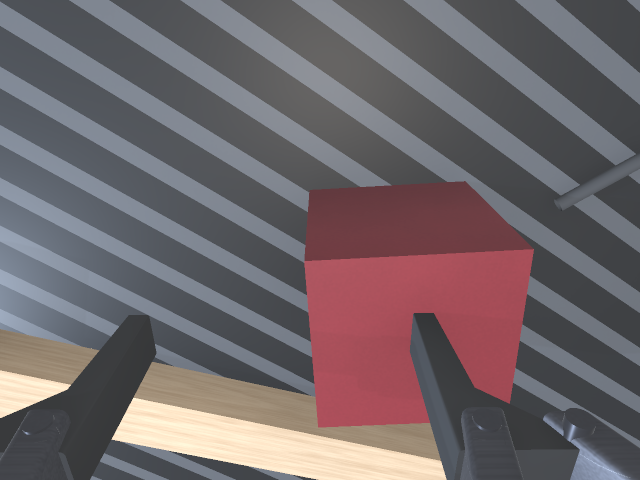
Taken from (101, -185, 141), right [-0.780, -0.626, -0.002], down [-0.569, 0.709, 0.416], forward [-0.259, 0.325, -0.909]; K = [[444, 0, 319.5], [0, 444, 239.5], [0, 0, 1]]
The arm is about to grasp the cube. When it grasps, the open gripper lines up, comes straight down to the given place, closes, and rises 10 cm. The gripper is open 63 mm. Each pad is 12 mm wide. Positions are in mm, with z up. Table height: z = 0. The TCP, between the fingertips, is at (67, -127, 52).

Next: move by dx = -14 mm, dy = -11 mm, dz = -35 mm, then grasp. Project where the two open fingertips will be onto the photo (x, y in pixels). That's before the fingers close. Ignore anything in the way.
(247, 269) and (447, 267)

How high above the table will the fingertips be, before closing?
17 mm

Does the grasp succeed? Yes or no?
No
